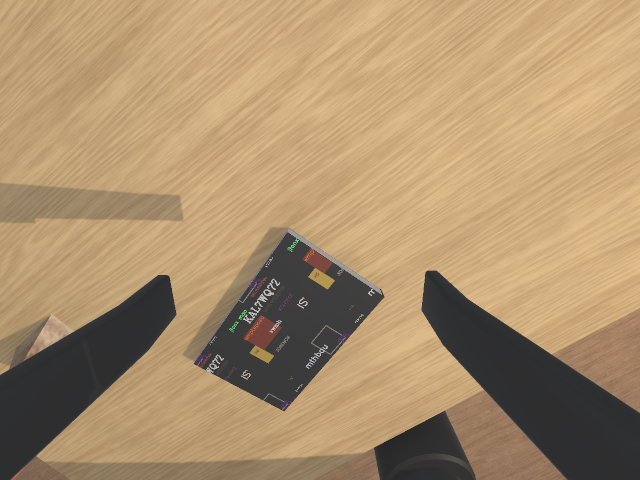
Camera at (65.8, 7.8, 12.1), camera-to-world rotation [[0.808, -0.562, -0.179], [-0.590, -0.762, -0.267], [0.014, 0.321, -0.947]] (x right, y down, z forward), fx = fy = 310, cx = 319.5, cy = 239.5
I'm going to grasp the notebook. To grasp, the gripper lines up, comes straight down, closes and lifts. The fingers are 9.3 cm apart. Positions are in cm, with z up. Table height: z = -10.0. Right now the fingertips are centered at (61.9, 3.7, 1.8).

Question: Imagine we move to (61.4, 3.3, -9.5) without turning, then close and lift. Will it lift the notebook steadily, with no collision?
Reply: No.
